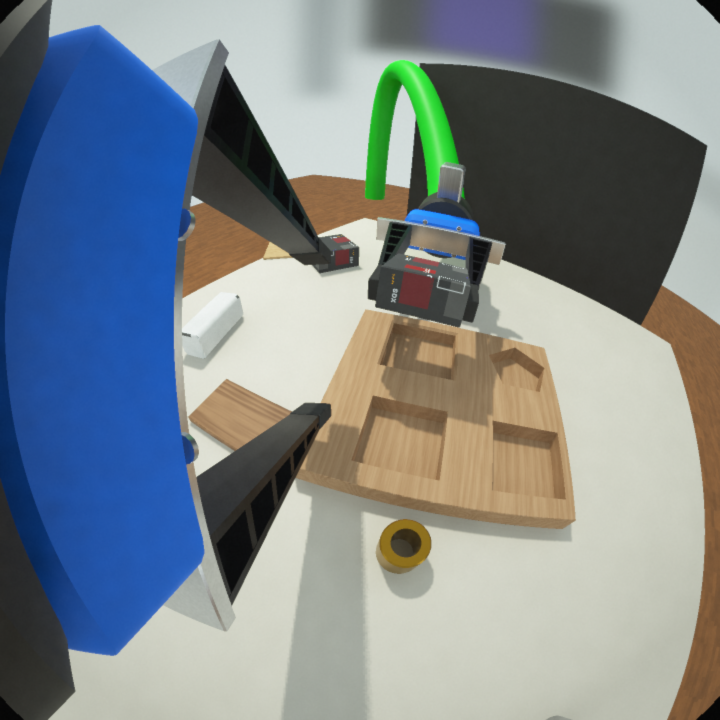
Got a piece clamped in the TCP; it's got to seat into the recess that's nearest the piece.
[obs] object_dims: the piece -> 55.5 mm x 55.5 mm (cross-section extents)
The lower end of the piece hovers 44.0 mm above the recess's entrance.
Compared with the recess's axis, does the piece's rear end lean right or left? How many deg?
1.5° right
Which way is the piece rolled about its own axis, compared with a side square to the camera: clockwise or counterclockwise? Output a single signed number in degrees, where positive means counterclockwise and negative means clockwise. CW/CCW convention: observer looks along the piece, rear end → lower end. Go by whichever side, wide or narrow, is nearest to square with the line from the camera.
-2.7
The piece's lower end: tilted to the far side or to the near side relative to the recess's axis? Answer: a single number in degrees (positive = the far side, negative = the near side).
-12.8
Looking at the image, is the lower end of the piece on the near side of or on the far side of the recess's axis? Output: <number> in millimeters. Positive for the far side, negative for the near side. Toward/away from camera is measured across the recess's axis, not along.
-7
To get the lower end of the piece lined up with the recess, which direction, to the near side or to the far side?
Far side
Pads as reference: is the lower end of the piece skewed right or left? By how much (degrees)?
0.9° left
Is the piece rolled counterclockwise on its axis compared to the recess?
No
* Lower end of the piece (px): (421, 304)
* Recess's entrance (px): (421, 347)
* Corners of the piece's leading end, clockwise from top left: (392, 287), (458, 302), (458, 327), (376, 307)
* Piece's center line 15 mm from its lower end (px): (426, 284)
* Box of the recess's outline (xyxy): [380, 321, 456, 378]
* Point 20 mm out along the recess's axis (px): (425, 327)
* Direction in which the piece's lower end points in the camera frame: [-0.12, 0.85, 0.51]
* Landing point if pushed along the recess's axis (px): (413, 351)
